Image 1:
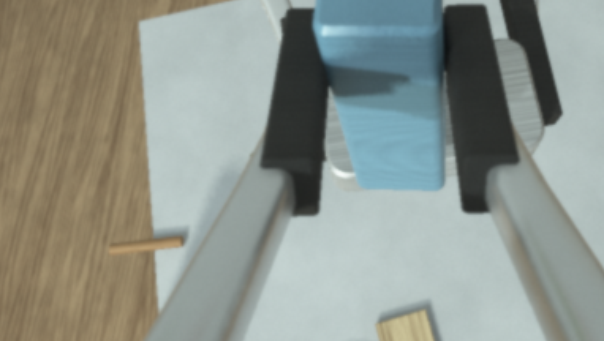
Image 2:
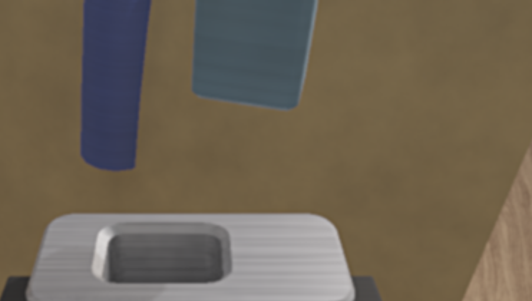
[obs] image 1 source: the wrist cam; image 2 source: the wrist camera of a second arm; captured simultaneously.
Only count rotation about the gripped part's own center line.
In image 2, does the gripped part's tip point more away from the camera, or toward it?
Away
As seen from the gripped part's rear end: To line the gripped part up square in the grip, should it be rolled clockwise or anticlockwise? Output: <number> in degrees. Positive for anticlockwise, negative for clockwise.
+4.1
